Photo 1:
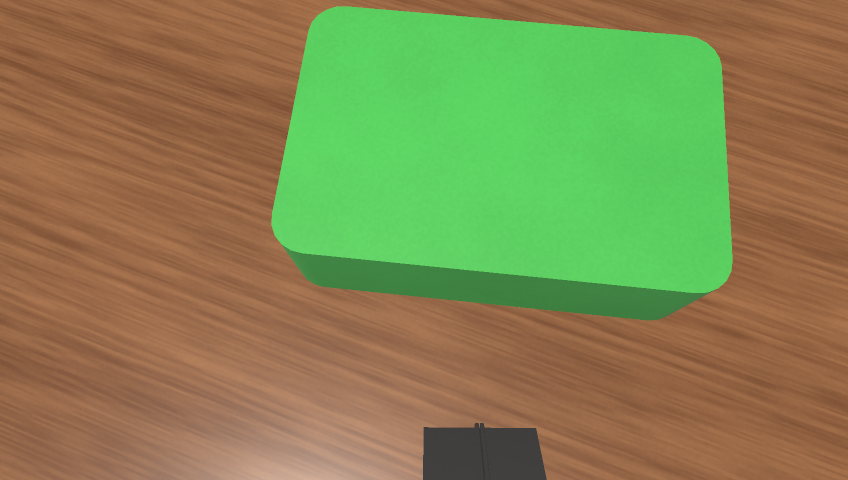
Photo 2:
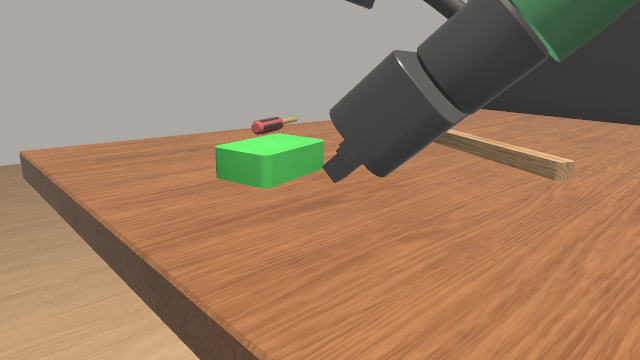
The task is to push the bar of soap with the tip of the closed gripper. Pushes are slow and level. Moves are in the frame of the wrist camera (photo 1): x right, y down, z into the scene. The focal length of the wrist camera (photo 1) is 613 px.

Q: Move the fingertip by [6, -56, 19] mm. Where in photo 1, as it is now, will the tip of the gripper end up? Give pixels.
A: [495, 181]

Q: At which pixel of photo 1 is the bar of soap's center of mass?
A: [498, 165]

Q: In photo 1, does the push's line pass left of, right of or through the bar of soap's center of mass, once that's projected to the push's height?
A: Through it

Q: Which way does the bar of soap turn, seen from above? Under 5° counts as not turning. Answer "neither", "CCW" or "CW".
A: neither
